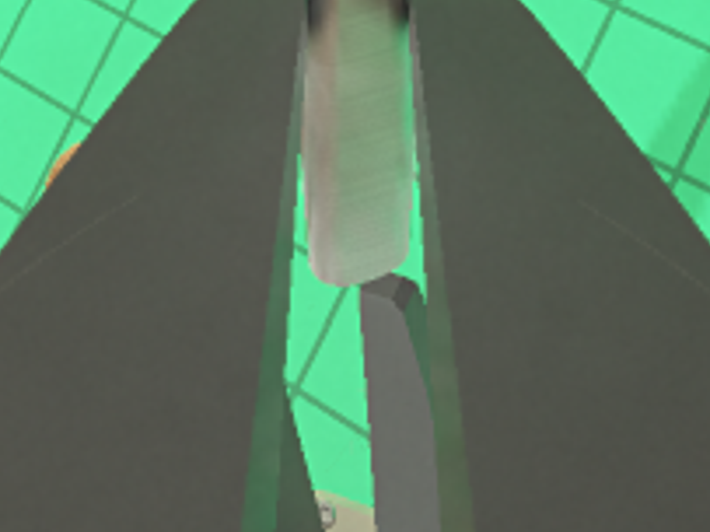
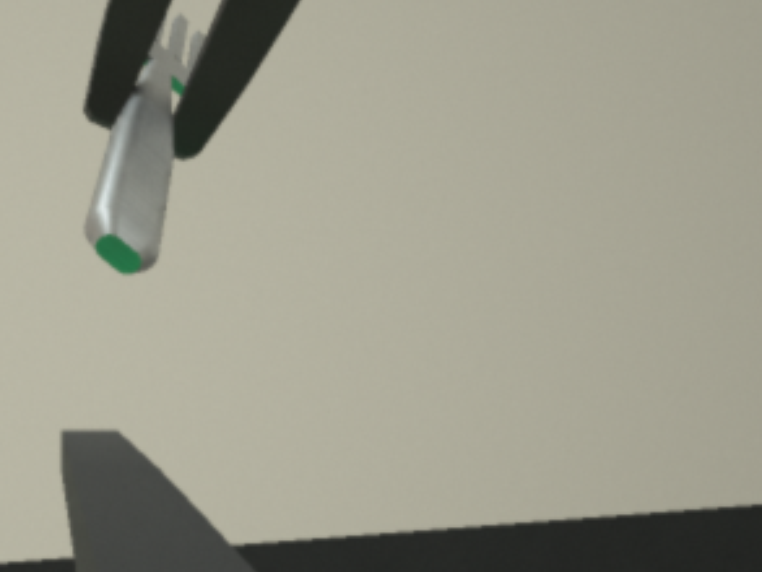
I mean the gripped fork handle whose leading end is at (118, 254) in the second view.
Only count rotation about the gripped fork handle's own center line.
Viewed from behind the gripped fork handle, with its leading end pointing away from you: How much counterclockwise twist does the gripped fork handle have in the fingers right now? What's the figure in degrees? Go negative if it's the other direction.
18
